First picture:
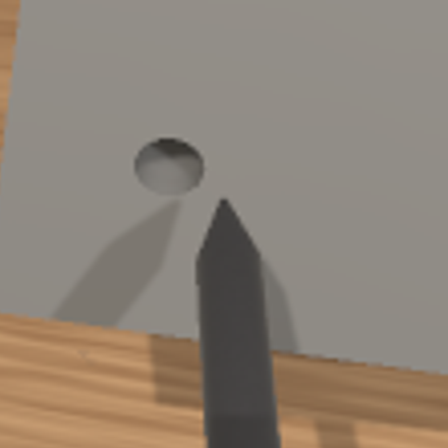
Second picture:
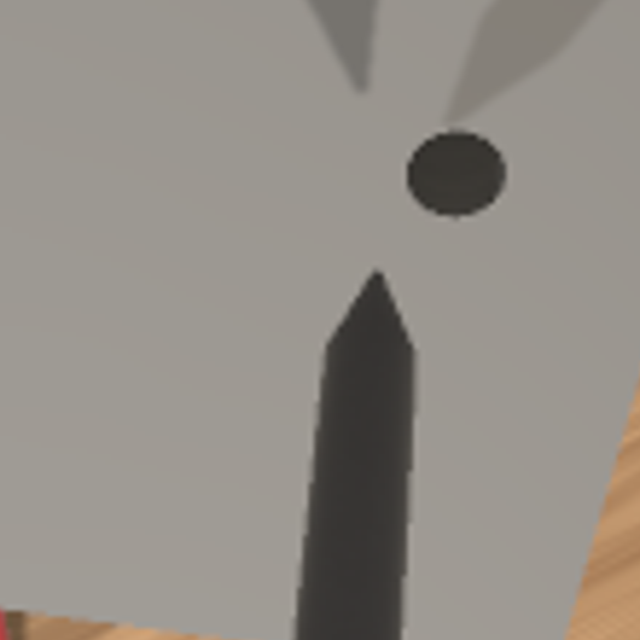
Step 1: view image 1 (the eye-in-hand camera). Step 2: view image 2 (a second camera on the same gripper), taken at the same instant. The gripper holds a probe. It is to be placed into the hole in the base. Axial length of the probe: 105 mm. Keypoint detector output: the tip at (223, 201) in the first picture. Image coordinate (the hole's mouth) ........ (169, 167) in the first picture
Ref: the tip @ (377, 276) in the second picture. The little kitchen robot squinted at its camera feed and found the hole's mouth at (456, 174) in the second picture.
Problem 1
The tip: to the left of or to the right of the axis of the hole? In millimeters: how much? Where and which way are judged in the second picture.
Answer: left, 5.5 mm
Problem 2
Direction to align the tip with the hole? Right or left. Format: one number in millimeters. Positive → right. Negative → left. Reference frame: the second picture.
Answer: +5.5
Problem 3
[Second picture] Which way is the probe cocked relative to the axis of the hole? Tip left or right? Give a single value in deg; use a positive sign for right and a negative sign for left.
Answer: +6
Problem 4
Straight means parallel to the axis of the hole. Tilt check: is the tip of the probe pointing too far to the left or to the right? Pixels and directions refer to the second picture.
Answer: right
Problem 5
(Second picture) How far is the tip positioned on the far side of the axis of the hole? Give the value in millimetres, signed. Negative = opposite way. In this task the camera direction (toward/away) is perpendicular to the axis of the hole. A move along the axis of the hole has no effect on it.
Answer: +1.4
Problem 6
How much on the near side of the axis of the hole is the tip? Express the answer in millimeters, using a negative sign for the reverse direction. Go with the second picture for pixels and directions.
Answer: -1.4
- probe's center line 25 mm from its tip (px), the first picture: (240, 417)
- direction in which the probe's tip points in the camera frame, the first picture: [-0.10, -0.42, 0.90]
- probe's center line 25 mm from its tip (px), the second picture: (353, 569)
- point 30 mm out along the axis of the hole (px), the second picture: (505, 502)
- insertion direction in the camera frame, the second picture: [0.00, -0.37, 0.93]
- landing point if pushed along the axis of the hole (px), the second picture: (370, 203)
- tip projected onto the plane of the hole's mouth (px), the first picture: (228, 148)
